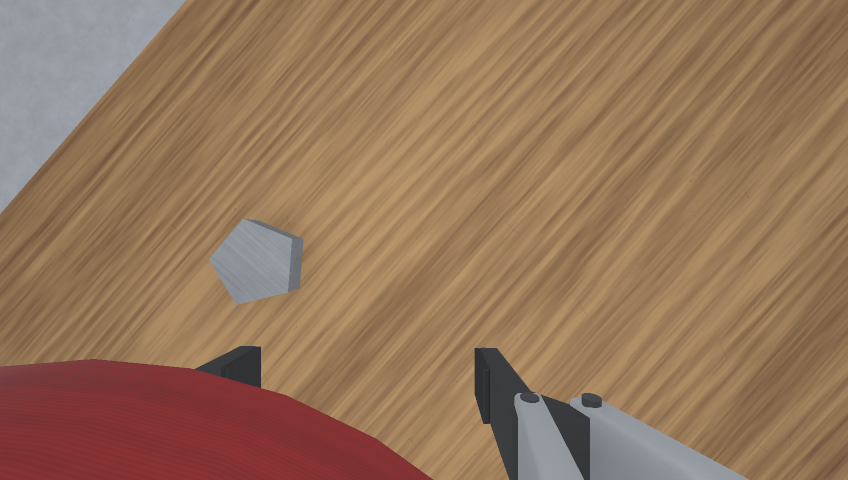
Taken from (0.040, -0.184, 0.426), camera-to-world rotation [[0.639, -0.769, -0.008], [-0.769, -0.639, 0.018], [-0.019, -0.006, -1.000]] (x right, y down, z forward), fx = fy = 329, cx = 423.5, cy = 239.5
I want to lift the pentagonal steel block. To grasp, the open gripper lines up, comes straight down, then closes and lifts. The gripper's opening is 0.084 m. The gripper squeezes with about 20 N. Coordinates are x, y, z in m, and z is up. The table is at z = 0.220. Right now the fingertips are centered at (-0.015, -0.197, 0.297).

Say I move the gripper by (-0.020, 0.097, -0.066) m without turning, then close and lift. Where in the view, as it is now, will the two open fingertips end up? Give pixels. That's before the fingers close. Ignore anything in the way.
(175, 247) and (313, 247)

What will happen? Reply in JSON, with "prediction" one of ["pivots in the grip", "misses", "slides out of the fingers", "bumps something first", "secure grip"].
{"prediction": "secure grip"}
